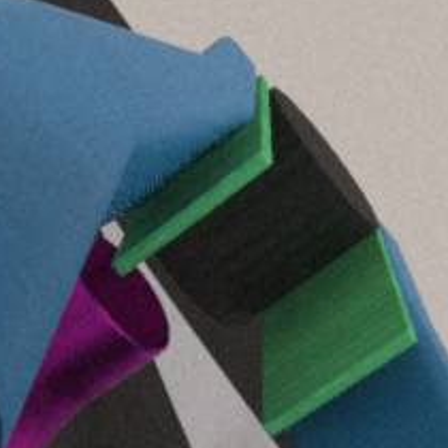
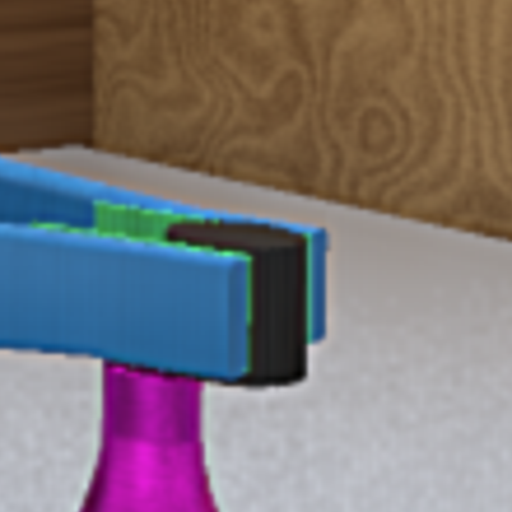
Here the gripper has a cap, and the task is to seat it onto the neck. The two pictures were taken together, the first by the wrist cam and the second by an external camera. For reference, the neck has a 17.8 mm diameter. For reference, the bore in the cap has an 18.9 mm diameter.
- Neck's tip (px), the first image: (124, 290)
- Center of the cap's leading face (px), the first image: (191, 257)
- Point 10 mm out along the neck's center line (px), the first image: (187, 244)
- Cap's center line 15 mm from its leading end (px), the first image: (274, 195)
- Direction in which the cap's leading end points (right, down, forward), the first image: [-0.77, 0.60, 0.19]
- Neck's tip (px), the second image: (152, 363)
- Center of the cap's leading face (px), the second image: (233, 370)
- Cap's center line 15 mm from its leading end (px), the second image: (234, 285)
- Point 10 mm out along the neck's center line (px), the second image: (153, 308)
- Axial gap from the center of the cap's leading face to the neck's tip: 3.3 mm
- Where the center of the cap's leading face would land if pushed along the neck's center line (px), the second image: (233, 388)
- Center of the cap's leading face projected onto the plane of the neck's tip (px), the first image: (173, 270)

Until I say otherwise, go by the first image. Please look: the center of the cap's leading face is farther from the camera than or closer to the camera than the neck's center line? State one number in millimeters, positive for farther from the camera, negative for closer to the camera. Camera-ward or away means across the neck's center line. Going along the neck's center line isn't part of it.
+19.3

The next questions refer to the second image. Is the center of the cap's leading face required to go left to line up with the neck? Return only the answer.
Yes

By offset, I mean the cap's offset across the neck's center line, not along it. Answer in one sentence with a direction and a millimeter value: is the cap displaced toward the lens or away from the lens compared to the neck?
It is displaced 13.5 mm toward the lens.
